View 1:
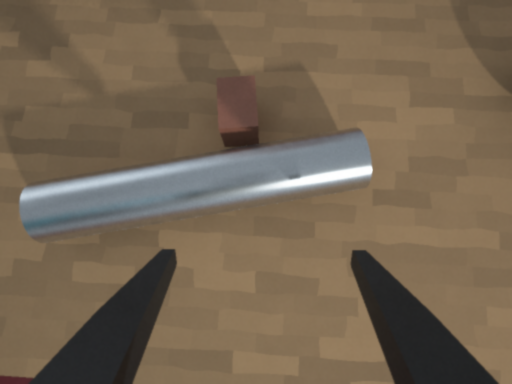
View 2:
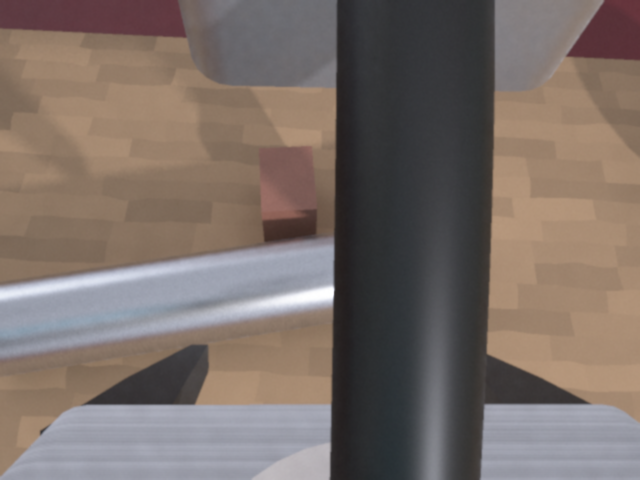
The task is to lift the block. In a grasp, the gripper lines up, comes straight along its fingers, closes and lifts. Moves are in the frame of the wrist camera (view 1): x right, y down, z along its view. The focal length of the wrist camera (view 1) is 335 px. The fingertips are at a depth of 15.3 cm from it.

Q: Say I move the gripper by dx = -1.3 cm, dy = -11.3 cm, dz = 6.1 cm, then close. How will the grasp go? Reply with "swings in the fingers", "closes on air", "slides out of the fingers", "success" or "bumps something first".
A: closes on air
